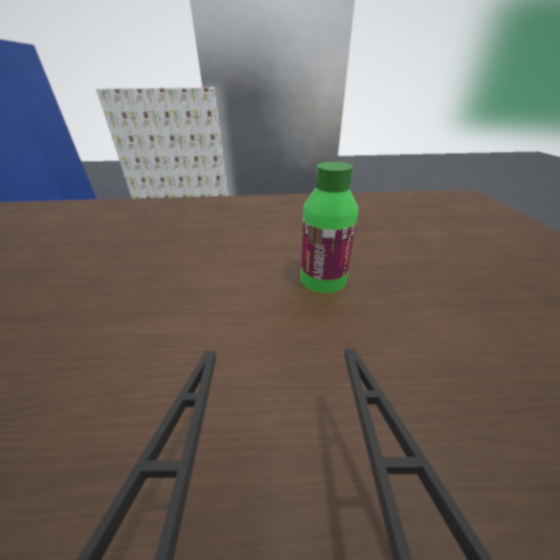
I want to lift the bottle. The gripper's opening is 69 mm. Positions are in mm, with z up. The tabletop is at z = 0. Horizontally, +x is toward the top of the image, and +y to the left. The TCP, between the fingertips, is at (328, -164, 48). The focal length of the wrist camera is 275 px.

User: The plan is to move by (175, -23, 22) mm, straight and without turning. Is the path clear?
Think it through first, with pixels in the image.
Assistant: Path of the gripper's tip: (280, 353) to (302, 199)
Height above the table: 48 mm to 70 mm
After 114 mm, a finger hits the bottle at (339, 231).
Answer: No.
